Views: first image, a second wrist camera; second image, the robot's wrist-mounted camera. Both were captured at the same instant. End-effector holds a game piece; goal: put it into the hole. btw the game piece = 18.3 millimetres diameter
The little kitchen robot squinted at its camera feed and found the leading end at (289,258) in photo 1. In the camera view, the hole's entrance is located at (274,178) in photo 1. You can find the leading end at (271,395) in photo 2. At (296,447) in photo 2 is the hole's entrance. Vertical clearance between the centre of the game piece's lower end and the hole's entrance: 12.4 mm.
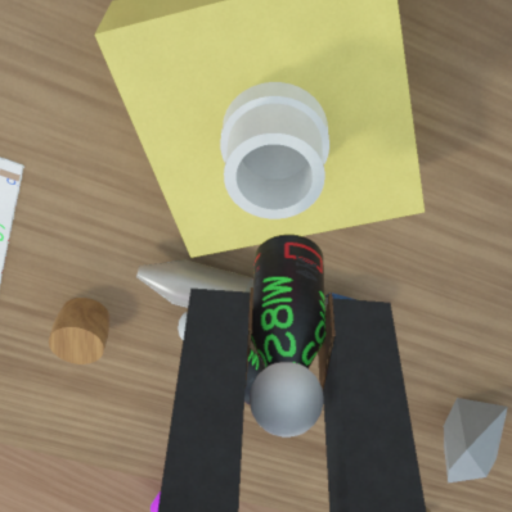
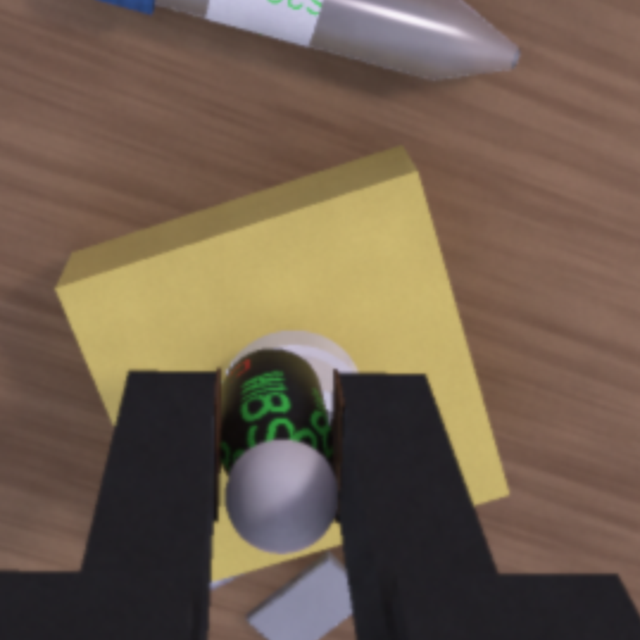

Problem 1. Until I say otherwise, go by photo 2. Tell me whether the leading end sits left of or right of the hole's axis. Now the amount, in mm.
Left, 4.0 mm
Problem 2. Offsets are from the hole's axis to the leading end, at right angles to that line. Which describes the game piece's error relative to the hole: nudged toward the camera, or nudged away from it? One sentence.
It's nudged toward the camera.
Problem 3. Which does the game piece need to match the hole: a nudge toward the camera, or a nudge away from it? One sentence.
It needs a nudge away from the camera.
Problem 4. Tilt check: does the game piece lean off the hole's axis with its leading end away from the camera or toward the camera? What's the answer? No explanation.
Away
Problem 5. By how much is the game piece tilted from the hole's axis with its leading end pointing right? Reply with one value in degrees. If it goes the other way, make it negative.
-1
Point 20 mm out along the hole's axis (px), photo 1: (273,223)
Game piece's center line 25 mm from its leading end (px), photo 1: (287,331)
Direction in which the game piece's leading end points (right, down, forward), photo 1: [0.03, -0.73, 0.68]
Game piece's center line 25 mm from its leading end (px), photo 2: (276,446)
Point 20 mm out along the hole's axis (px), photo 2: (301,497)
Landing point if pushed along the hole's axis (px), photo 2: (270,369)
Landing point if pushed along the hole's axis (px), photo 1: (288,230)
